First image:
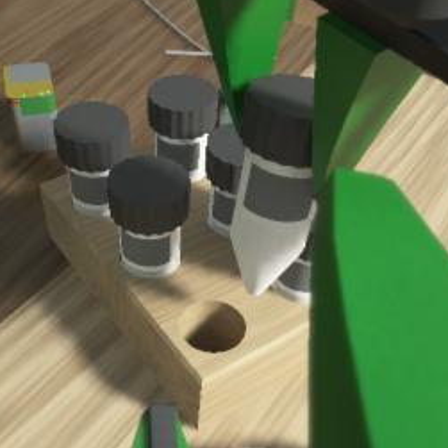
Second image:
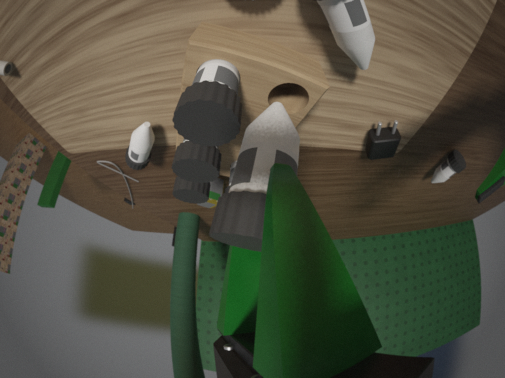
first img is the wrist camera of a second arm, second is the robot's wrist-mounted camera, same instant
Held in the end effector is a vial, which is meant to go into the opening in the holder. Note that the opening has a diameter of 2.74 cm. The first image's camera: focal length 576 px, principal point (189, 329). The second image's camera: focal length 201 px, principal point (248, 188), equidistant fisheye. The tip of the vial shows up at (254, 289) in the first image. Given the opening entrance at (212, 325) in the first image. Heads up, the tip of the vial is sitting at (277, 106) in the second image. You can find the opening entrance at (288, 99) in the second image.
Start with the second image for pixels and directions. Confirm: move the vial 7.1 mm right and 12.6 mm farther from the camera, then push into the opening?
No. Swing the vial's back end 9 degrees right, pivoting on its tip. Then make that move, and slide it straight in.
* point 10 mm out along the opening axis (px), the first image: (214, 309)
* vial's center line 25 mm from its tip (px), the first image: (267, 234)
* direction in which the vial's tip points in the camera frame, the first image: [-0.12, 0.72, 0.69]
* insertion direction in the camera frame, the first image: [-0.03, 0.62, 0.78]
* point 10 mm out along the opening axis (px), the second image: (289, 109)
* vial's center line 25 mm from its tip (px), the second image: (271, 140)
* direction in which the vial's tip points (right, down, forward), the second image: [0.19, -0.89, 0.41]
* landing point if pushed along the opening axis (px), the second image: (275, 85)
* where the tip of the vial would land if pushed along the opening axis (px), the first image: (247, 324)
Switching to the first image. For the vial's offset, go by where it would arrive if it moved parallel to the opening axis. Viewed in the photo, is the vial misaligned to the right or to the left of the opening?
Right
